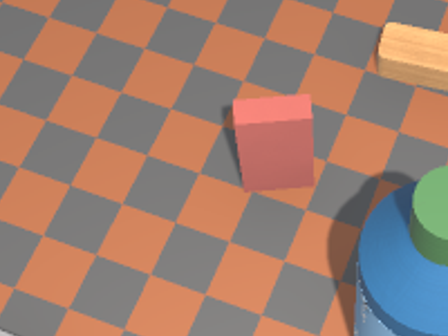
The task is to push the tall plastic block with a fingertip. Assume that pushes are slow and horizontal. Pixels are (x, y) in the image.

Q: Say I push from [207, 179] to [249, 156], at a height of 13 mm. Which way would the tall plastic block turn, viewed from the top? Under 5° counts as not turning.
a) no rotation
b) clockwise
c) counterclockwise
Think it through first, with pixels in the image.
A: In the image, it goes mostly right.
The center of mass is at [275, 145]. Projected to the push's height, it's at [277, 165].
The push's line passes above the center of mass.
Pushing right, above the center of mass, turns it clockwise.
Answer: b
